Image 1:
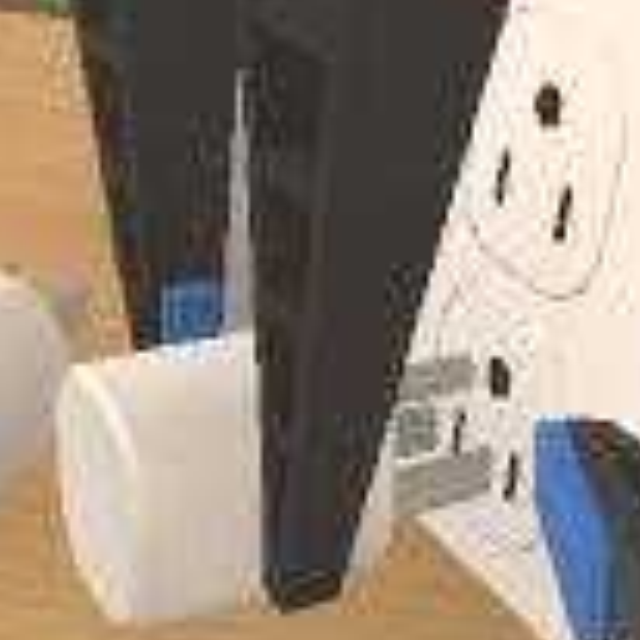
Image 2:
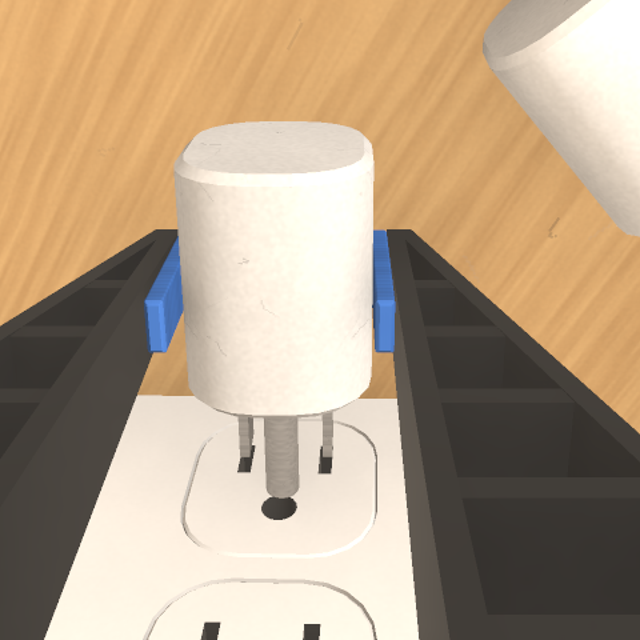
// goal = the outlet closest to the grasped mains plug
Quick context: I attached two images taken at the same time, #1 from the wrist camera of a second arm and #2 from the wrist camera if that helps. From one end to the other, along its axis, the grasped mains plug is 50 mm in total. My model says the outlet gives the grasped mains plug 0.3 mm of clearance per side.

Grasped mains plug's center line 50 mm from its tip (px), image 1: (95, 500)

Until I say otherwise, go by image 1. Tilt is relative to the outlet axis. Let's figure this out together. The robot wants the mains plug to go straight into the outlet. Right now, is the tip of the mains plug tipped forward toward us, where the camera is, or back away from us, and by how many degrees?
Forward toward us, 2.6 degrees.

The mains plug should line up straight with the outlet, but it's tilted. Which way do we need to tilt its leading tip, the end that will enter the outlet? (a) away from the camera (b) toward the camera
a
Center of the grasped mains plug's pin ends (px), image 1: (465, 412)

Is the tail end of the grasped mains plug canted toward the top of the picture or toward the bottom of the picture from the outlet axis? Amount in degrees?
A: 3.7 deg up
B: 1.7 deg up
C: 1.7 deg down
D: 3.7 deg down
D
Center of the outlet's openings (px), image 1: (491, 419)

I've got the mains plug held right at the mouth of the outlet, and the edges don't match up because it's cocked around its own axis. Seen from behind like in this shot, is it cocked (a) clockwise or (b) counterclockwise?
b
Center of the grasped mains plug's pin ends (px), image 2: (285, 466)
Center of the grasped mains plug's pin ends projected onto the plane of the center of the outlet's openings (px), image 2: (286, 486)
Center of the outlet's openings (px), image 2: (283, 480)
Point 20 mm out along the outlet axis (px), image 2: (278, 371)
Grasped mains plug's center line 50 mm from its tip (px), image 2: (276, 145)
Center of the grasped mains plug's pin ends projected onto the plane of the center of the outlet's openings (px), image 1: (489, 408)
